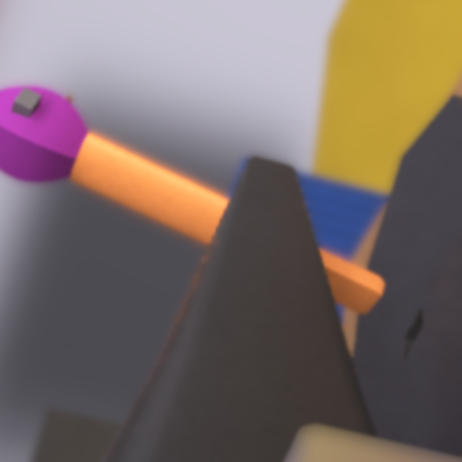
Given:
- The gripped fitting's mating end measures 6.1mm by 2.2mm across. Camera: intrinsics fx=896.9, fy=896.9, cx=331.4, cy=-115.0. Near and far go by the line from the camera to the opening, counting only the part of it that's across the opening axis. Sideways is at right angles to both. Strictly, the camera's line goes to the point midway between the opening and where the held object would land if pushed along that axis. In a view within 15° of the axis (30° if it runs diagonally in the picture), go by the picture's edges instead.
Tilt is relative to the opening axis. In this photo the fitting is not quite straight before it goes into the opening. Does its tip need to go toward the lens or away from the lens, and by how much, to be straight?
Away from the lens, 2°
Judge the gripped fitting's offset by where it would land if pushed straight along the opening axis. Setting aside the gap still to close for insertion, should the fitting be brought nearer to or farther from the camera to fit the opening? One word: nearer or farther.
nearer
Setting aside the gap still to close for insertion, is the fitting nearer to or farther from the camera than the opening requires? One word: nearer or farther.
farther
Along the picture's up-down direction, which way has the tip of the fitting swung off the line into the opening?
Downward
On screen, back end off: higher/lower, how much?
Higher, 11°
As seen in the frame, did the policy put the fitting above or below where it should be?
Above
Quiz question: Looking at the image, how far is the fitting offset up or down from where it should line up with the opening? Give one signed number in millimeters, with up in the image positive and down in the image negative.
+3 mm
